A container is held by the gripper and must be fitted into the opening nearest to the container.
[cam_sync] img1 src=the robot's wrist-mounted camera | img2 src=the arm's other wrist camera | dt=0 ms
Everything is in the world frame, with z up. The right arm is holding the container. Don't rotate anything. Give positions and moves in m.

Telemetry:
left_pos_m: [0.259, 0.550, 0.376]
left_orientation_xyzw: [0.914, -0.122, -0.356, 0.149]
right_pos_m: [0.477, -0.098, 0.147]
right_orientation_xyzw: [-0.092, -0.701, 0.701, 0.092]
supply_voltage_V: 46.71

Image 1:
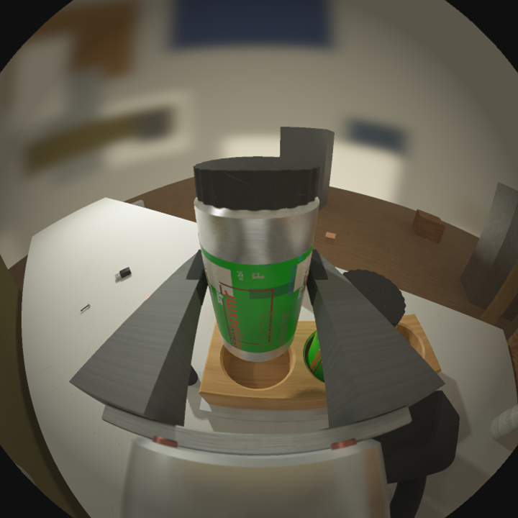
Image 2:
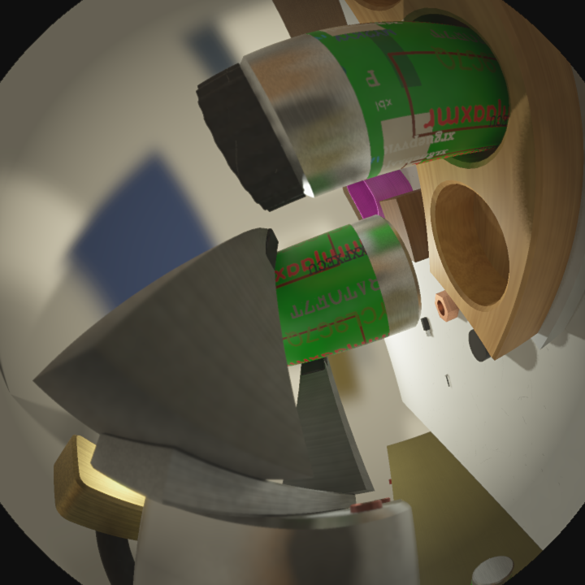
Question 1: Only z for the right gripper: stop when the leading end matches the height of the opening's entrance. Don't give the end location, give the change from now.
[0.000, 0.000, -0.035]
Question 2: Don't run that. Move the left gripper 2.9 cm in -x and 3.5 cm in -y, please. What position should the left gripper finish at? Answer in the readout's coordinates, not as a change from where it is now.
[0.230, 0.515, 0.376]
